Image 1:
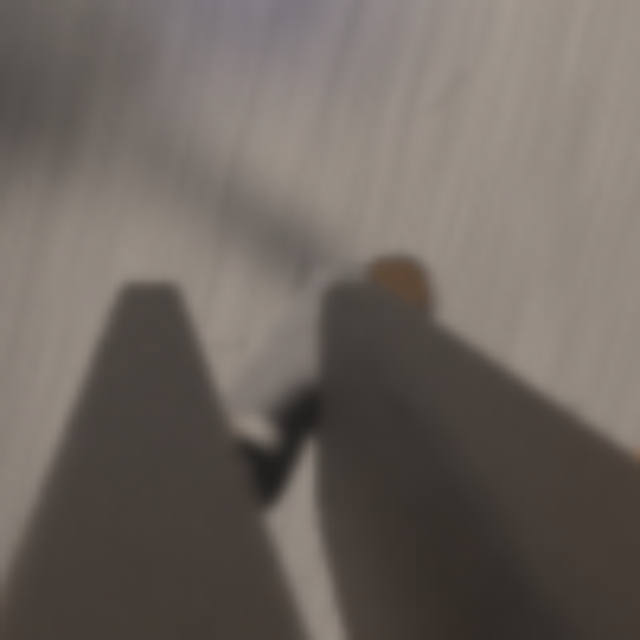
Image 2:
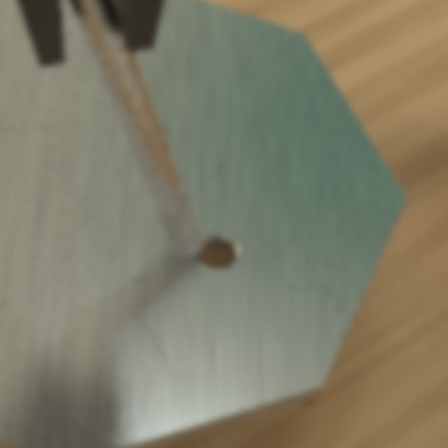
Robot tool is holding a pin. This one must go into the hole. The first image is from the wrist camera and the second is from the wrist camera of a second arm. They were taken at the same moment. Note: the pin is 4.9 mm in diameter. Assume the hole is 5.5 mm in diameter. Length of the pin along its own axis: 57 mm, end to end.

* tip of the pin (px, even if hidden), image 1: (343, 291)
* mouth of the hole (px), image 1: (394, 298)
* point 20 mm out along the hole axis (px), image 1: (472, 389)
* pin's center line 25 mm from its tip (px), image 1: (306, 353)
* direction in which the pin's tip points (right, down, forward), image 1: [0.23, -0.02, 0.97]
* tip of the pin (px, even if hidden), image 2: (189, 246)
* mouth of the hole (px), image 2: (217, 250)
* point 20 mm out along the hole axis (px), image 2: (229, 154)
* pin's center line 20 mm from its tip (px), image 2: (149, 145)
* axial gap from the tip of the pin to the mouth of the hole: 1 mm
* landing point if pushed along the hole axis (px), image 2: (189, 250)
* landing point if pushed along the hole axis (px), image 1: (341, 288)

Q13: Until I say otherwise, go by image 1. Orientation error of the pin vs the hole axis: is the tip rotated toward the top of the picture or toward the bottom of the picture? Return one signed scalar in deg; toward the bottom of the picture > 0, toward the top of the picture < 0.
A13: 7

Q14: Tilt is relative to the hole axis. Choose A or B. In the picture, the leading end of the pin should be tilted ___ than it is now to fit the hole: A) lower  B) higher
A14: B

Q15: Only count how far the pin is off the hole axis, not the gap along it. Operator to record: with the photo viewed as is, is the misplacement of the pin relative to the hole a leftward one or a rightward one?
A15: Leftward

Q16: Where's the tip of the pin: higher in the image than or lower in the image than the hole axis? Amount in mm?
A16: 1 mm higher

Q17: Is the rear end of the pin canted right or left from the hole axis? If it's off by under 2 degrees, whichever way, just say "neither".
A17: left

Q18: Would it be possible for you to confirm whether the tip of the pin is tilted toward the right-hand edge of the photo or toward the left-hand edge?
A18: It is tilted toward the right-hand edge.
